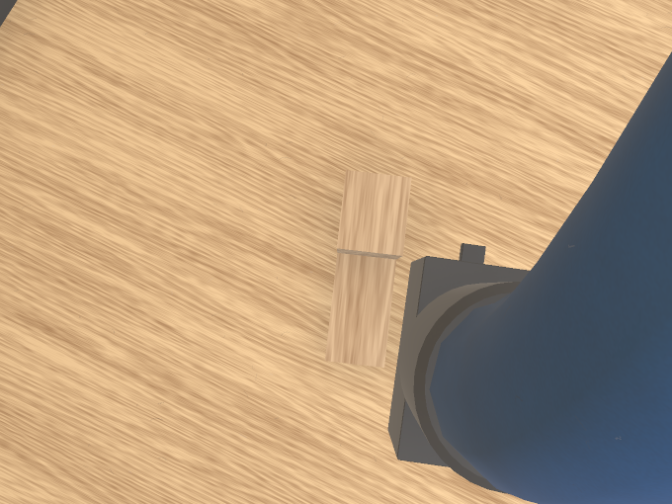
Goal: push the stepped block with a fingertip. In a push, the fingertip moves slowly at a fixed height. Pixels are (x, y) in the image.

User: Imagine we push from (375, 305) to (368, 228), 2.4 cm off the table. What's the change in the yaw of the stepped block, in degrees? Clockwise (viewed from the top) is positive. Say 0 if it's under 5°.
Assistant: 0
